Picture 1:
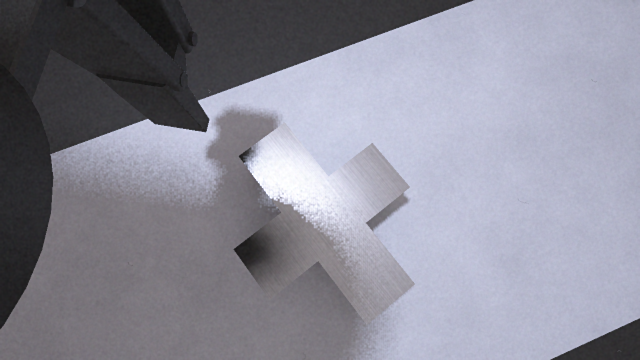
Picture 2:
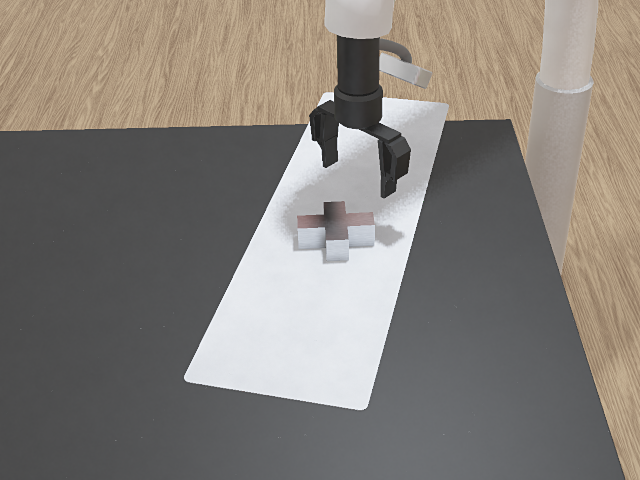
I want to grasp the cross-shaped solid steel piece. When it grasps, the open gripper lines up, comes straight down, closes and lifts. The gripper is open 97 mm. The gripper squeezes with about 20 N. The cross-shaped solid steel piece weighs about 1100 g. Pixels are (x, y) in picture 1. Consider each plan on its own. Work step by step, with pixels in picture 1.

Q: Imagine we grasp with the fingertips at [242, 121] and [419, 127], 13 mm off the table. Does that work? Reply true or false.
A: Way in: clear.
The fingers overlap it by 20 mm from their tips.
They only catch its edge, so the first finger pushes it aside.
Answer: false

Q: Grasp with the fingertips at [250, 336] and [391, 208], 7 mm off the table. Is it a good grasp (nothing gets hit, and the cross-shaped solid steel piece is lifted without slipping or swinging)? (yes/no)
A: Way in: a finger hits the cross-shaped solid steel piece at [393, 174].
Answer: no

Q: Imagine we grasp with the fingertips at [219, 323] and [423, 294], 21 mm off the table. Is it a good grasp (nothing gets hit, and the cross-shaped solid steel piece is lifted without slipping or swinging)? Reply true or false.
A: Way in: clear.
The fingers overlap it by 12 mm from their tips.
Width at the pads: 30 mm
Once gripped, the pads press on it about 5° from head-on.
Weight: about 1100 g
Center of mass: [323, 221], 40 mm horizontally from the middle of where it's gripped
That's more twist than the pads can resist.
Answer: false
